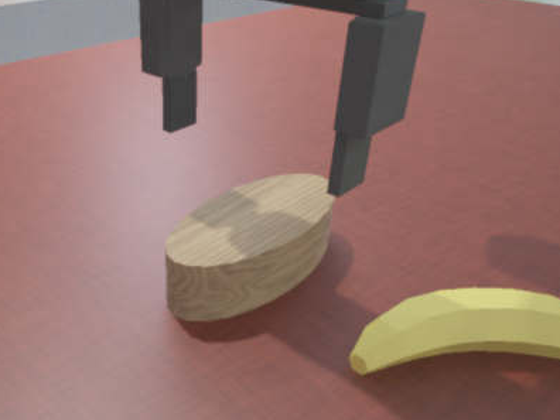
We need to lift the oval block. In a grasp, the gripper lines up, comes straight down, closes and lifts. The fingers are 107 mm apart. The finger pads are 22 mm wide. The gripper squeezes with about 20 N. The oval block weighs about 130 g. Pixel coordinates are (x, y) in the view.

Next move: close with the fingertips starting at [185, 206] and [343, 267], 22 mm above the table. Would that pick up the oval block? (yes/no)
yes
